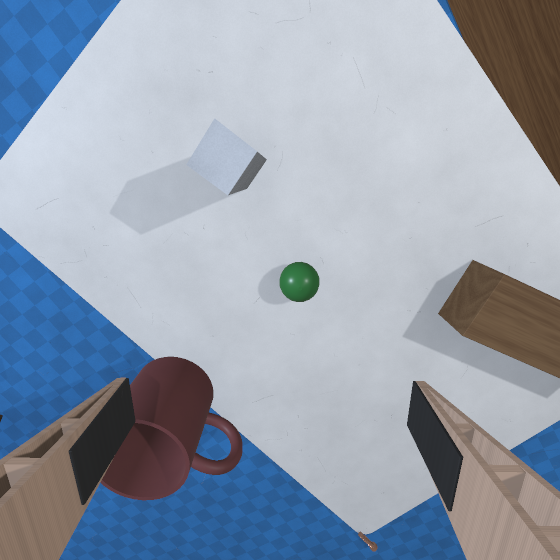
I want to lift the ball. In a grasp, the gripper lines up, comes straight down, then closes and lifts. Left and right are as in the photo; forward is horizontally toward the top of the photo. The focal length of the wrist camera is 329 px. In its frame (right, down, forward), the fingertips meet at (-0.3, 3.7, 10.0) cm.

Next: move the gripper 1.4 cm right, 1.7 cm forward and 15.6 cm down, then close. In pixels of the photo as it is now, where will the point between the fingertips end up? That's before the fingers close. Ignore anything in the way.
(298, 244)

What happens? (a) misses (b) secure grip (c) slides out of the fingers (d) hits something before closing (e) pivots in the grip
a

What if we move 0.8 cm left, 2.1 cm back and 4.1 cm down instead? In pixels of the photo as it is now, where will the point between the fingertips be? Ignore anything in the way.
(256, 379)

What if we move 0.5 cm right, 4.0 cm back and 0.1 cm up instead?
(284, 504)

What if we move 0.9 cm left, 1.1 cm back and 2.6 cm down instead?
(250, 380)

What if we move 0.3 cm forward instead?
(269, 394)
